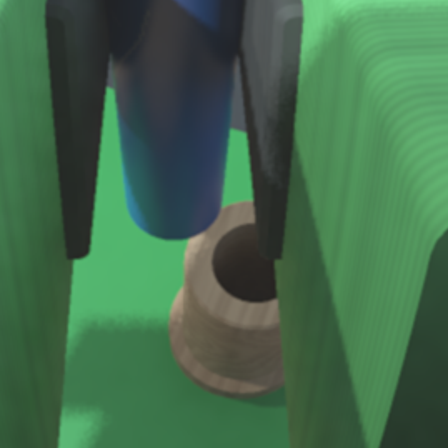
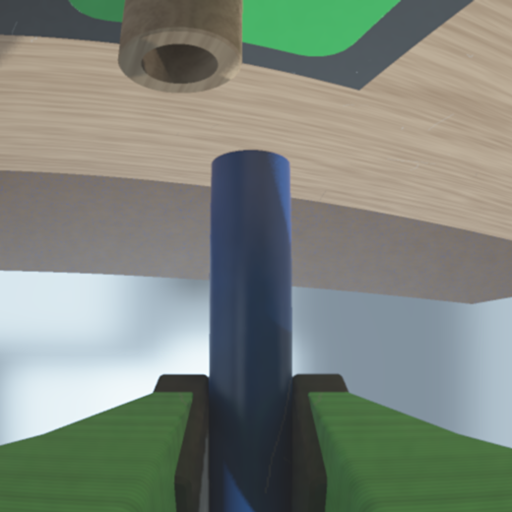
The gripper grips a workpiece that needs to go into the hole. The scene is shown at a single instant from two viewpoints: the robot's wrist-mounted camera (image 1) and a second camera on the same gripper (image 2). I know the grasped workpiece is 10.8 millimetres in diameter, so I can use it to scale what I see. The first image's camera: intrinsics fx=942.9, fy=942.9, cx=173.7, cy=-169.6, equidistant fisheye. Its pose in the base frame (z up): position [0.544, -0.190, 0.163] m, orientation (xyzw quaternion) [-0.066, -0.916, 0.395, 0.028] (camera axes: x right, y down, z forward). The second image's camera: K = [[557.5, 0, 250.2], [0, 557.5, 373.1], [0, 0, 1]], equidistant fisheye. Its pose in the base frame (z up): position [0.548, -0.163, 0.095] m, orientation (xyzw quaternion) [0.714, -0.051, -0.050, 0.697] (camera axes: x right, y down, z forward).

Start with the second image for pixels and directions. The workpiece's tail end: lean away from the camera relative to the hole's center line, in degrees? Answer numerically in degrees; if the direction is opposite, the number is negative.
0

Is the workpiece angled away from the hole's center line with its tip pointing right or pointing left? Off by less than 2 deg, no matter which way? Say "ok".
ok

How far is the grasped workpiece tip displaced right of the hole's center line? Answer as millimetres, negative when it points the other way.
10

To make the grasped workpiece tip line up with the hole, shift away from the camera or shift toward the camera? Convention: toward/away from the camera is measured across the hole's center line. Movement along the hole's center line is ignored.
Toward

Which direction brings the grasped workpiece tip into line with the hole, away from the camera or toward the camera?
Toward

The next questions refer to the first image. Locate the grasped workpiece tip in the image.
(174, 196)

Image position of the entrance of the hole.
(256, 262)

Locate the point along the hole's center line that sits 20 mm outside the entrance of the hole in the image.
(269, 197)

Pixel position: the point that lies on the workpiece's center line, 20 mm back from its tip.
(174, 109)

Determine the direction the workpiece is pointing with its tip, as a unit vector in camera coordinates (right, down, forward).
[0.00, 0.73, 0.69]

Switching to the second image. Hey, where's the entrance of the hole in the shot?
(179, 64)

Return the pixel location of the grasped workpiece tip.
(250, 165)

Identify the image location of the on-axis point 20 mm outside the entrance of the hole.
(173, 191)

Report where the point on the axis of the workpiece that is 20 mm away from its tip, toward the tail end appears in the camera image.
(250, 308)

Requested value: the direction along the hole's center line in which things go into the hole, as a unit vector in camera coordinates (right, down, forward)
[0.00, -1.00, 0.02]

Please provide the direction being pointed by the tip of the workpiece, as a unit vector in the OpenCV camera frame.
[0.00, -1.00, 0.02]

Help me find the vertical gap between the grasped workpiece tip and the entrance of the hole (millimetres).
15

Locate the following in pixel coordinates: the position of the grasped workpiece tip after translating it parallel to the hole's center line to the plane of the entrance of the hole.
(250, 71)

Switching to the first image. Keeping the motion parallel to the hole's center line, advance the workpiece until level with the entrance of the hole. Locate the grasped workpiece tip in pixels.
(174, 246)
